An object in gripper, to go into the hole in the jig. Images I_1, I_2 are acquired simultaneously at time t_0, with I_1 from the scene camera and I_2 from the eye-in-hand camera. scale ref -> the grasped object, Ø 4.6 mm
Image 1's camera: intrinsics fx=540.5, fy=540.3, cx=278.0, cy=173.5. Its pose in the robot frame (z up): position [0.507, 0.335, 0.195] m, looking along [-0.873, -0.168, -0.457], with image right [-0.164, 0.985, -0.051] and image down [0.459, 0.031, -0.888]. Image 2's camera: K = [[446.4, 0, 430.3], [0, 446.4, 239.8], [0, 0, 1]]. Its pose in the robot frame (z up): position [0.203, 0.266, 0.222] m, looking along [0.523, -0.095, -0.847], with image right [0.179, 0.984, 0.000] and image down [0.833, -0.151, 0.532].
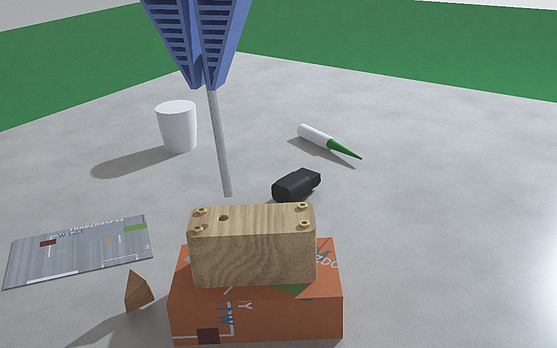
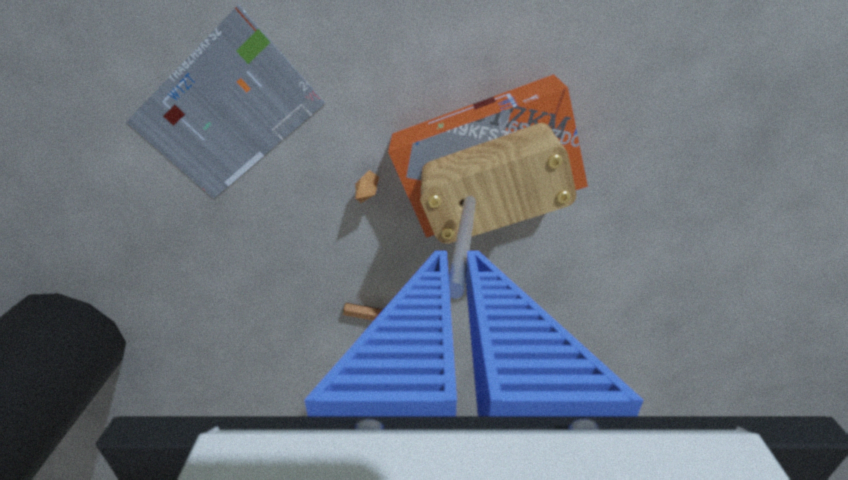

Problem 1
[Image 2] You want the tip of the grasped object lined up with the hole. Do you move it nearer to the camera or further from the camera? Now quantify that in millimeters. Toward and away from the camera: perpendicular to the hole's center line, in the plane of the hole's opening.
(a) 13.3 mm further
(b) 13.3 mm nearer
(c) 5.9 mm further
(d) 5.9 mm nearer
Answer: c
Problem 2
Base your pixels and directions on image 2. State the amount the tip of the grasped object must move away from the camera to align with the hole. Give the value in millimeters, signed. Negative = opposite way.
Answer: 5.9
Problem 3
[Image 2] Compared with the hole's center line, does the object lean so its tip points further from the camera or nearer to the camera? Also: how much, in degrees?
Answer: Further, 9°
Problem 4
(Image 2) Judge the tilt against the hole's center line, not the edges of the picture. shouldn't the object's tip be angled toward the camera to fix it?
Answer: yes
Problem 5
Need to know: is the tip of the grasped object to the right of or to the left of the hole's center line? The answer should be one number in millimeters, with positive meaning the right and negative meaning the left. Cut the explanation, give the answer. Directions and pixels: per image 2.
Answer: 2.3
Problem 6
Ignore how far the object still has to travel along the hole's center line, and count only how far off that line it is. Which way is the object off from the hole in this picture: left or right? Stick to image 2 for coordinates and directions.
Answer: right
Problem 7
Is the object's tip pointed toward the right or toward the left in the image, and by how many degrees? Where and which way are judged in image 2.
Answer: Toward the right, 6°
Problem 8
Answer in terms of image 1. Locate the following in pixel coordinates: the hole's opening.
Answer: [222, 217]
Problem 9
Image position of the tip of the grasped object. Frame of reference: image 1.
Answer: [228, 195]
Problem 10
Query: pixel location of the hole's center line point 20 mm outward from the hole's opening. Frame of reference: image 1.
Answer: [218, 181]
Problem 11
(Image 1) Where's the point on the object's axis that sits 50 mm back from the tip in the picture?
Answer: [212, 94]
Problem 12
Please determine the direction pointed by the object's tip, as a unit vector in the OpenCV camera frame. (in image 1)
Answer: [0.13, 0.95, 0.29]
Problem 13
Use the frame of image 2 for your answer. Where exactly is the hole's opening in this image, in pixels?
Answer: [464, 204]
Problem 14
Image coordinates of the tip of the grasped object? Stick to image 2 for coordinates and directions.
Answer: [469, 201]
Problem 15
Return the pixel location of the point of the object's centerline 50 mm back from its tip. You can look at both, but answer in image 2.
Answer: [460, 257]
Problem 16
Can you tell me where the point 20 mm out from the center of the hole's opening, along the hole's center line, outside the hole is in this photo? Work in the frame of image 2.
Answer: [467, 229]
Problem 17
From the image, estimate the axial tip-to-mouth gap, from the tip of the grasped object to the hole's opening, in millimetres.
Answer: 9.2 mm
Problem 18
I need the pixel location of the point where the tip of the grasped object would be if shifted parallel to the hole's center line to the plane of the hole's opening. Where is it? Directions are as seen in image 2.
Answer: [468, 191]
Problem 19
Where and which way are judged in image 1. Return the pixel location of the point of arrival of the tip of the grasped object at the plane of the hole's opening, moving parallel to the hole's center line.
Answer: [230, 211]
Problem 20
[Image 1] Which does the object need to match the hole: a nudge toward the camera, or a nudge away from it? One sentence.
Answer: It needs a nudge toward the camera.
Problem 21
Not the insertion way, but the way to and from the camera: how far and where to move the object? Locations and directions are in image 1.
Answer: 4.9 mm closer to the camera
